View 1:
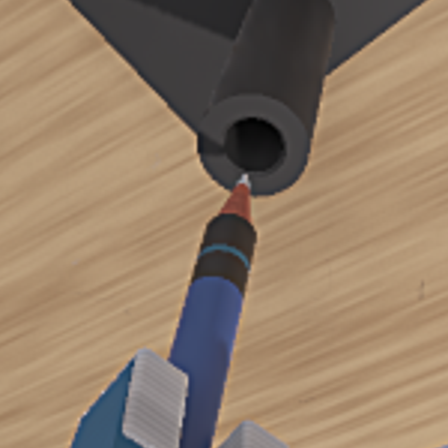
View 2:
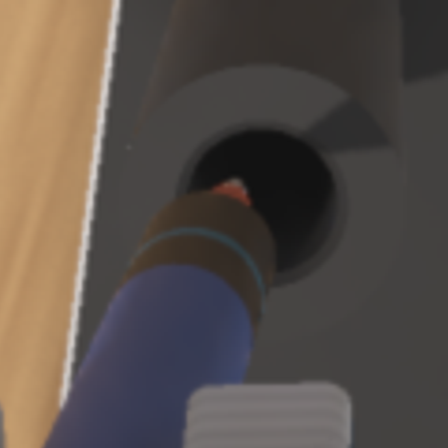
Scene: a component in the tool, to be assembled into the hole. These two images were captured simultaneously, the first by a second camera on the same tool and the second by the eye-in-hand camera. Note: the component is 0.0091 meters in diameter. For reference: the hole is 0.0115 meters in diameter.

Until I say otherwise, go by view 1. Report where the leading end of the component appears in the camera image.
[245, 175]
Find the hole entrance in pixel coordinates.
[252, 147]
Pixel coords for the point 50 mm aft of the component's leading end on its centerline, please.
[203, 345]
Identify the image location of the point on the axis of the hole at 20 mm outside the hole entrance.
[237, 197]
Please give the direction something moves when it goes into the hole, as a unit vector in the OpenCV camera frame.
[0.15, -0.50, 0.85]
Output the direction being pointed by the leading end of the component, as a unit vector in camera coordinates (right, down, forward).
[0.14, -0.55, 0.83]
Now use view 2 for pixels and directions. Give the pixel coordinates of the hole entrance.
[261, 204]
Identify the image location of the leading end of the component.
[235, 185]
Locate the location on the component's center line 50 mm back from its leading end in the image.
[155, 394]
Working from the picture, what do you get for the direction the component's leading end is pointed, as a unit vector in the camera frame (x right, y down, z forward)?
[0.09, -0.17, 0.98]
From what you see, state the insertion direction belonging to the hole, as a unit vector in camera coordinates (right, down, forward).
[0.05, -0.20, 0.98]
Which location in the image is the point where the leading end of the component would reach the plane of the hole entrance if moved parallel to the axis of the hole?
[238, 166]
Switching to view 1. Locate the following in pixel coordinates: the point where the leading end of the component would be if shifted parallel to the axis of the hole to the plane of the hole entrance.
[249, 162]
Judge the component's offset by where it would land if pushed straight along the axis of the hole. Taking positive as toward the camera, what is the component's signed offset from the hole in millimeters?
-3.4 mm
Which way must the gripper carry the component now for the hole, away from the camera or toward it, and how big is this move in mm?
Toward the camera, 3.4 mm.
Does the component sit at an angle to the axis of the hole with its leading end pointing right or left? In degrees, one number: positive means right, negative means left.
-1
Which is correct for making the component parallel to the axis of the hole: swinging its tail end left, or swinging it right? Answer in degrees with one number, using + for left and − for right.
1
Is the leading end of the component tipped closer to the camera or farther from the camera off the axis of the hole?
Closer
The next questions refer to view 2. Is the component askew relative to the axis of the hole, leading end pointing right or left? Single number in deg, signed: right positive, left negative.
3
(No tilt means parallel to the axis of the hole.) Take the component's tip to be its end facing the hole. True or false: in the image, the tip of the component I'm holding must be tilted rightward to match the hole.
False
